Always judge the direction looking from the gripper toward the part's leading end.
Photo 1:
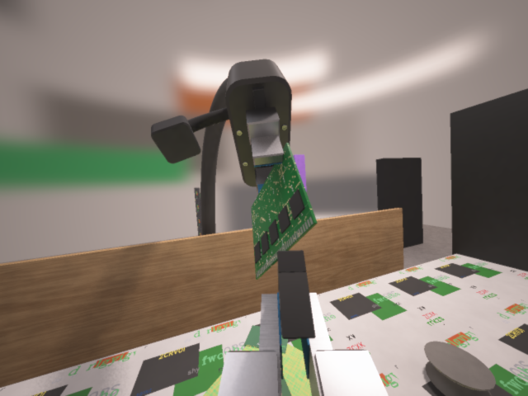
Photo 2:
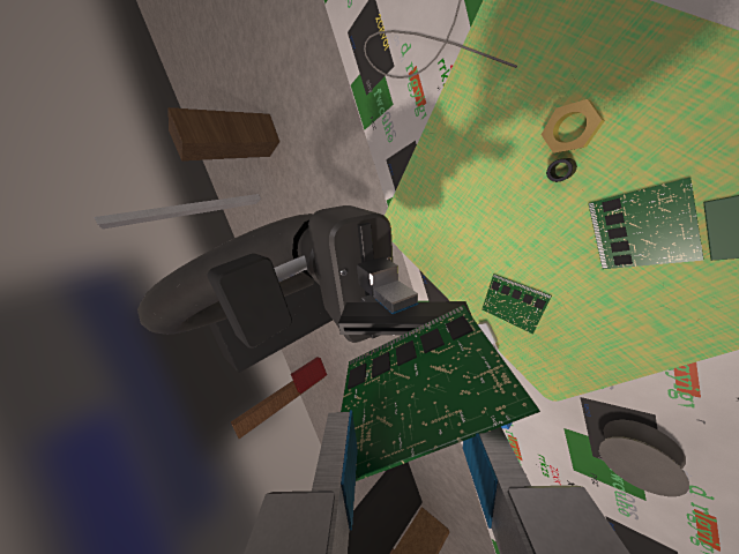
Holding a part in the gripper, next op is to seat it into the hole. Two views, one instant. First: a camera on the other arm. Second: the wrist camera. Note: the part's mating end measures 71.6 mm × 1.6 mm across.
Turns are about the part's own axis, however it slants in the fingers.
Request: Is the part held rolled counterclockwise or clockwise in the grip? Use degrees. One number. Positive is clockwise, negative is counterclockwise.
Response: -26.7

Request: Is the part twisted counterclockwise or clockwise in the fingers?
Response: Counterclockwise

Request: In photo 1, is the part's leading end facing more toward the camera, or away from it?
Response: Toward
